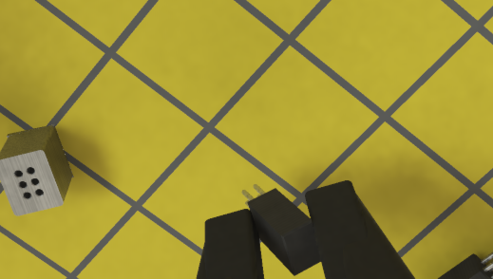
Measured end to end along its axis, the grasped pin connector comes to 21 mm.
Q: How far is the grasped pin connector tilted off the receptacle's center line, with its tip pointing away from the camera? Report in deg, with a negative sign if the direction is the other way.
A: 9.4

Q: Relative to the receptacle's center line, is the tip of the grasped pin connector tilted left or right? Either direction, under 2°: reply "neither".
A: Left

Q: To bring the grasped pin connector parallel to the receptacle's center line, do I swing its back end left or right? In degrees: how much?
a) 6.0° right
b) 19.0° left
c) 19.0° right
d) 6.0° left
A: b

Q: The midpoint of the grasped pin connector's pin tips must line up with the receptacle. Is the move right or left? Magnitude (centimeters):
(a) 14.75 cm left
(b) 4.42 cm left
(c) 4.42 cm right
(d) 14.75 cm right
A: b

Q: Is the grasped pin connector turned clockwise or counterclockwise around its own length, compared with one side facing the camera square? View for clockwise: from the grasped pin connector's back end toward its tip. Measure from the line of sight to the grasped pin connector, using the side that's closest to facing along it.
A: Clockwise

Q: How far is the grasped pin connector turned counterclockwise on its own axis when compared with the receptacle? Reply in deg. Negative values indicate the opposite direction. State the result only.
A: 2.7
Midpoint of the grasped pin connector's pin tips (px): (253, 199)
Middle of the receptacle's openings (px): (28, 183)
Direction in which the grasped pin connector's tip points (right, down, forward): [-0.38, -0.23, 0.90]
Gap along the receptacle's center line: 0.38 cm
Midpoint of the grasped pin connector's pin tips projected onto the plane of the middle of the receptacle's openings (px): (252, 190)
